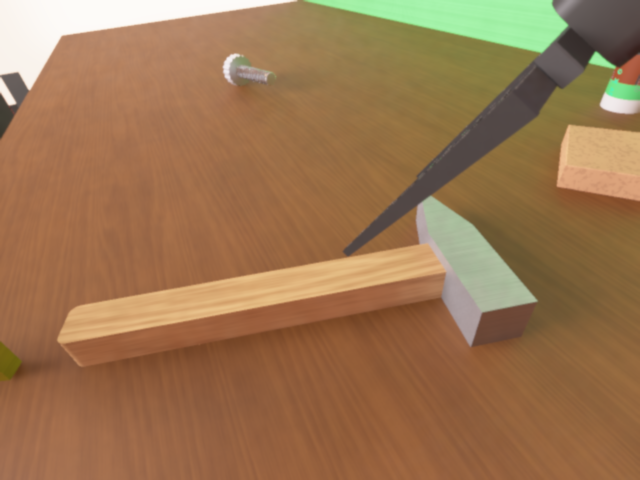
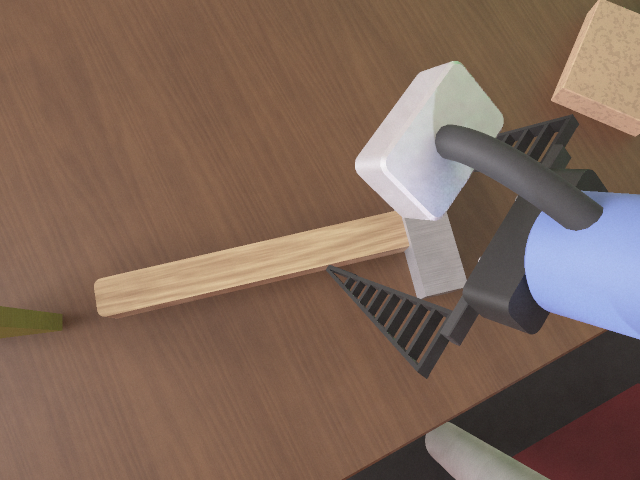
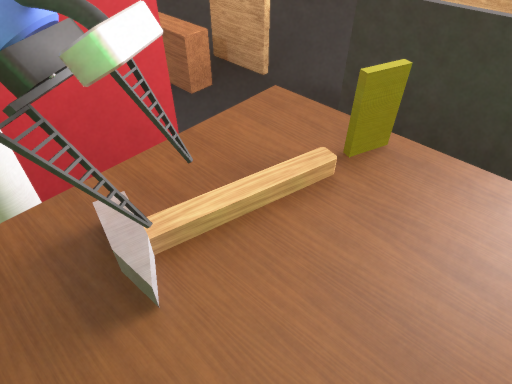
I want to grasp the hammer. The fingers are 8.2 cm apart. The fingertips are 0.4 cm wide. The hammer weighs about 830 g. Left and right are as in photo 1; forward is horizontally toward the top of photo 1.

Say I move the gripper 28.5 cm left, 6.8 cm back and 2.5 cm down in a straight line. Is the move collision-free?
No.
